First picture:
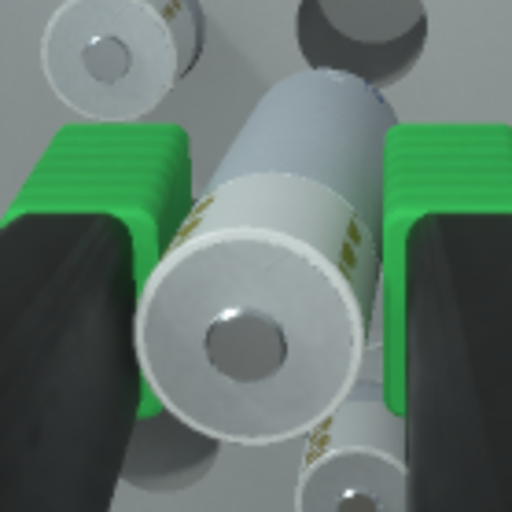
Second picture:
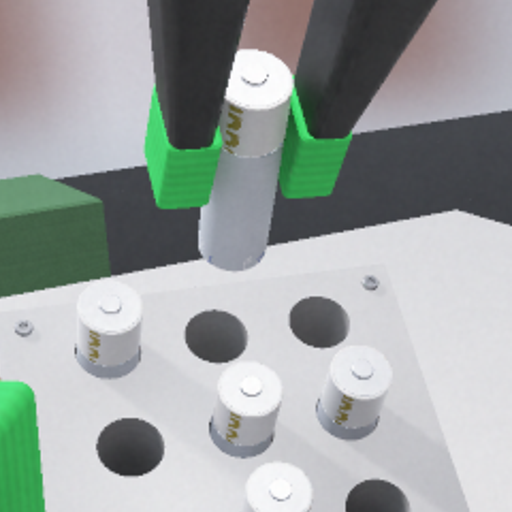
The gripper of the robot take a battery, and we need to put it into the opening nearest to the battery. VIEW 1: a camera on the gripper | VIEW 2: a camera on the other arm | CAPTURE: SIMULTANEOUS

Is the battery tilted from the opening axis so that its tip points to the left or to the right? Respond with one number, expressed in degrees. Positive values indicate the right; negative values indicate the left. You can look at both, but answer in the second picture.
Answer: 1
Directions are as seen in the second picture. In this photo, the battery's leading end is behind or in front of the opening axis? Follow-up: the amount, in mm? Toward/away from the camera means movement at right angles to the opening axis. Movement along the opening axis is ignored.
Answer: 3.9 mm in front
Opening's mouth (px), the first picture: (361, 27)
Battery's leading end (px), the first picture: (325, 144)
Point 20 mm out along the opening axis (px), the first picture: (352, 60)
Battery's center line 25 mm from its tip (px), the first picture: (294, 223)
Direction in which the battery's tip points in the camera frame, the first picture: [0.05, -0.26, 0.96]
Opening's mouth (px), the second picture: (216, 336)
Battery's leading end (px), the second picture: (232, 244)
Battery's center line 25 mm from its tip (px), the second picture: (242, 168)
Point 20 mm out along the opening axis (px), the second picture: (224, 287)
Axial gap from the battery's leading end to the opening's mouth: 41.4 mm
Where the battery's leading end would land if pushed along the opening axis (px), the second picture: (214, 350)
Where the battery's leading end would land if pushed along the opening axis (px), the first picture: (350, 58)
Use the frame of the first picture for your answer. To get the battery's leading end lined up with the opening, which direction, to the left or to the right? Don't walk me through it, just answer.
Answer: Right
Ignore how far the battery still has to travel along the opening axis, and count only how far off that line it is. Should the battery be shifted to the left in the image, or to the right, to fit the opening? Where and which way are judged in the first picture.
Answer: It should be shifted to the right.
